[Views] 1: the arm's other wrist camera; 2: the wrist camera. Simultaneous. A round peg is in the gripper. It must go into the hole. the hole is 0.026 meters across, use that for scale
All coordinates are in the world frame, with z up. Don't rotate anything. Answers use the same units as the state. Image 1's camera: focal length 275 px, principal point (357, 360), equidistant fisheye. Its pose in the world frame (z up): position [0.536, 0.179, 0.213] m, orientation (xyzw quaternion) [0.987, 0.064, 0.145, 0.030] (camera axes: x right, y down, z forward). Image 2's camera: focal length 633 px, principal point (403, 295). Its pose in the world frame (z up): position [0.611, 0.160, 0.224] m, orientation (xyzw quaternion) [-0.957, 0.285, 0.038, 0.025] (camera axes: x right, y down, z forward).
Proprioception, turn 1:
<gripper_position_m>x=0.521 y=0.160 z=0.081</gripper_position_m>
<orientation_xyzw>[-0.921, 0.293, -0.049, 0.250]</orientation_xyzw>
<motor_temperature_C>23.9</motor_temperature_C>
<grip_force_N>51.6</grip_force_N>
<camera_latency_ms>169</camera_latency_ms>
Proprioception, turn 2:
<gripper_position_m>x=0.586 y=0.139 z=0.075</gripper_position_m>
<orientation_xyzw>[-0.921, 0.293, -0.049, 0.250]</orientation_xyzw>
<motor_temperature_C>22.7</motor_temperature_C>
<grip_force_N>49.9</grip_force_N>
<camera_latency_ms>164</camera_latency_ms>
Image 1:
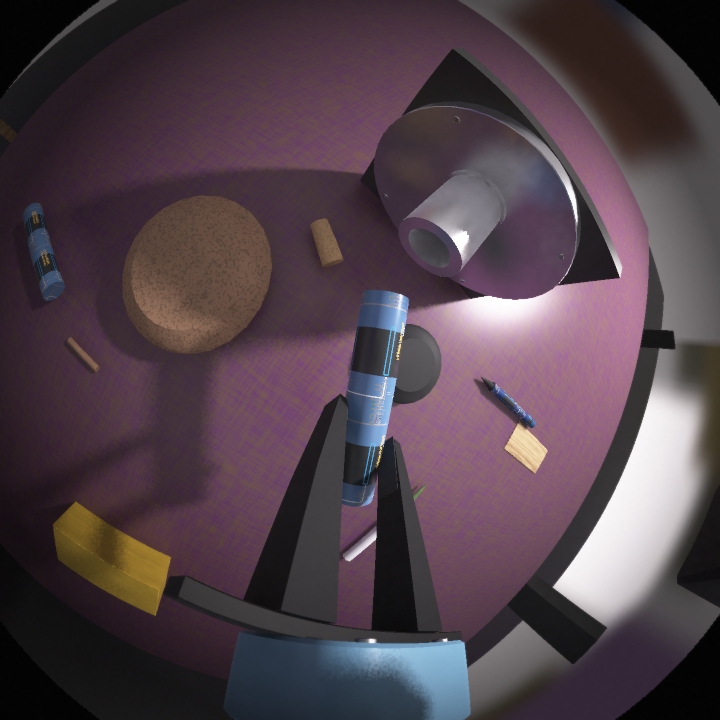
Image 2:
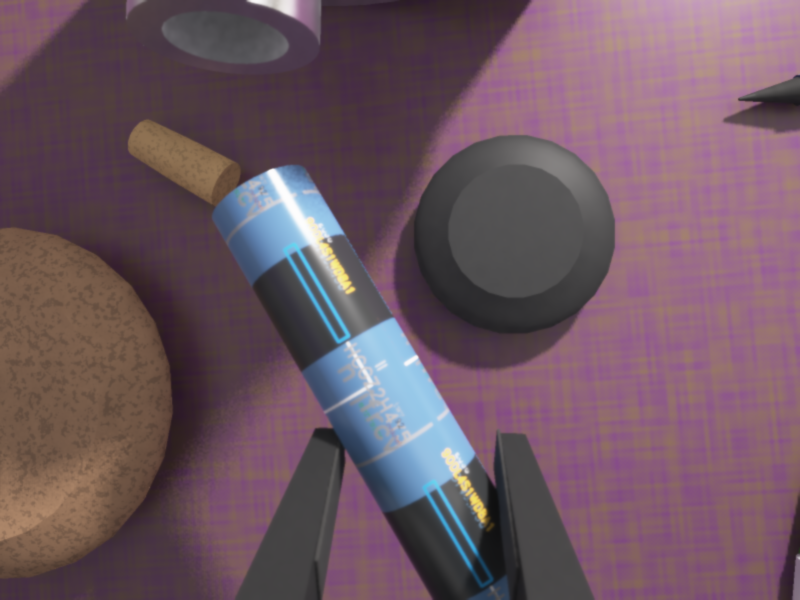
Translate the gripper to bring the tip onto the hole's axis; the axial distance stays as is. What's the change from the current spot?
x=-0.003 y=0.002 z=0.015
